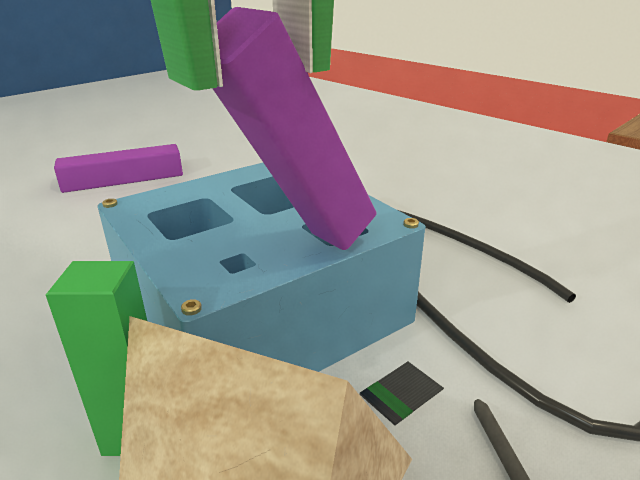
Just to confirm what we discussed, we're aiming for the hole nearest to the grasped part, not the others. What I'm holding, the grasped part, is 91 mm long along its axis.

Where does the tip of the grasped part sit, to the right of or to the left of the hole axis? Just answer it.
right
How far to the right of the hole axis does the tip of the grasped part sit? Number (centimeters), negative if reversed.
0.38
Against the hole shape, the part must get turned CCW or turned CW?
CW
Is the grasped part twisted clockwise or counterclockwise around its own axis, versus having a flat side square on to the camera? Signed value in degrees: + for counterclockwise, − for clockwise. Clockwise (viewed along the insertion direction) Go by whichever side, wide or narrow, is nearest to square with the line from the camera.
25
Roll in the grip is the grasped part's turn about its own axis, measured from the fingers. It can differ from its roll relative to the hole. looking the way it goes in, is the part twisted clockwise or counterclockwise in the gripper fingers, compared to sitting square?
counterclockwise
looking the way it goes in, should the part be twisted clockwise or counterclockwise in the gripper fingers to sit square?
clockwise
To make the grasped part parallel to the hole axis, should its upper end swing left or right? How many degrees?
right, 21°
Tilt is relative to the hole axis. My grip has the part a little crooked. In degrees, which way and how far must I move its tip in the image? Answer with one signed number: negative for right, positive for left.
21°
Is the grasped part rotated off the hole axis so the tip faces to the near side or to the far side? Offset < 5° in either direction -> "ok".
far side
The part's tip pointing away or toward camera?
away
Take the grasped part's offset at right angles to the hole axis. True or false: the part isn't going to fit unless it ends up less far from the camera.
False
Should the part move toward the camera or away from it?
away
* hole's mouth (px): [335, 228]
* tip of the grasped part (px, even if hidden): [344, 223]
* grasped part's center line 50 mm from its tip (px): [292, 136]
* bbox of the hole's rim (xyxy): [299, 212, 371, 247]
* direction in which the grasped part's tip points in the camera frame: [0.38, 0.57, 0.73]
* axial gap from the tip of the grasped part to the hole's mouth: 0.89 cm
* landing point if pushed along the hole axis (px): [343, 241]
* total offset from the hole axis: 1.19 cm
